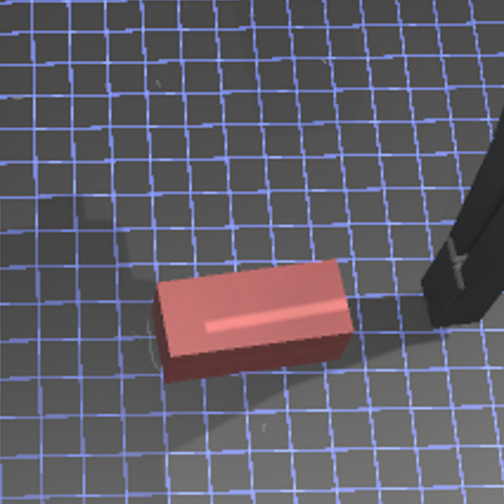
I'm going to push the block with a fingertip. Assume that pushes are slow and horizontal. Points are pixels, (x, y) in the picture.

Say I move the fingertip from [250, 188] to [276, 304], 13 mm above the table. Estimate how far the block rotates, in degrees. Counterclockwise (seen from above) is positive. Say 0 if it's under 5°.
-18
